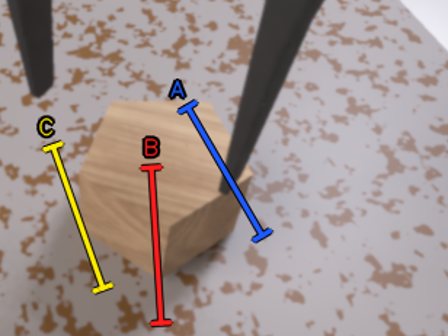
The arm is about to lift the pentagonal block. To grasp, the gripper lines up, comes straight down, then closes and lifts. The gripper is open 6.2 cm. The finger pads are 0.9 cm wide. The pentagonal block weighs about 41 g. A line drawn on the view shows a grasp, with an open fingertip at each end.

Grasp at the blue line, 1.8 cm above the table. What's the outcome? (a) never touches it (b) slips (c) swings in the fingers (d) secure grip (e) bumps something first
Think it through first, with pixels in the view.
Open fingertips: [187, 107] and [262, 235]
Way in: clear.
The fingers overlap it by 1.6 cm from their tips.
Width at the pads: 3.7 cm
Once gripped, the pads press on it about 20° from head-on.
Weight: about 41 g
Center of mass: [159, 183], 2.3 cm horizontally from the middle of where it's gripped
The pads can hold that.
Answer: d
